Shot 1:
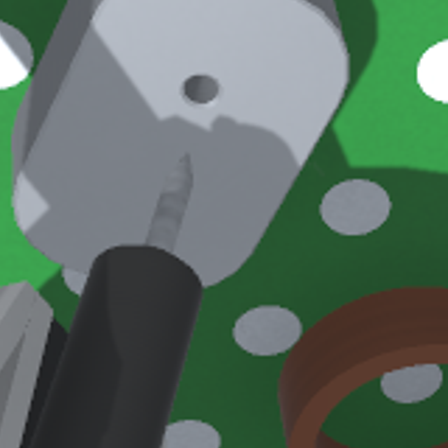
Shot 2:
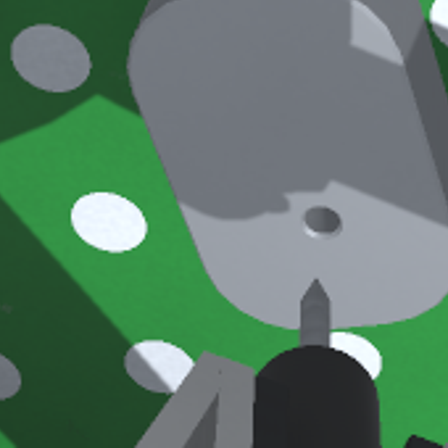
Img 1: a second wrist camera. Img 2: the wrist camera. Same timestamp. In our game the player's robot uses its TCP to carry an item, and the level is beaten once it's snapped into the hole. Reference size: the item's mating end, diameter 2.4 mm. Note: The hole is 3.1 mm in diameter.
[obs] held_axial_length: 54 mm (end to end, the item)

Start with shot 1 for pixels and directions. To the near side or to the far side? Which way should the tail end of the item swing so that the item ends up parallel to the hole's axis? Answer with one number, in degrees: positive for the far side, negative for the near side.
-6
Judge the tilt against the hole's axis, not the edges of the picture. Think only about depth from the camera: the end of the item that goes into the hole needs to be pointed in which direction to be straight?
Away from the camera
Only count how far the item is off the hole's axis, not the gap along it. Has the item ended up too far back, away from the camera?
Yes
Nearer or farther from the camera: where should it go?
nearer
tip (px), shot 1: [187, 154]
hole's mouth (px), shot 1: [201, 91]
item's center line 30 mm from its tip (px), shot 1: [108, 406]
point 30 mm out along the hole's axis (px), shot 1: [233, 295]
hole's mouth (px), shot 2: [321, 222]
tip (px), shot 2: [316, 280]
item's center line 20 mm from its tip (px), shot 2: [313, 435]
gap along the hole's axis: 8.8 mm
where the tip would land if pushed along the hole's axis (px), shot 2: [330, 206]
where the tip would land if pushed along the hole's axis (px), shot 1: [180, 100]
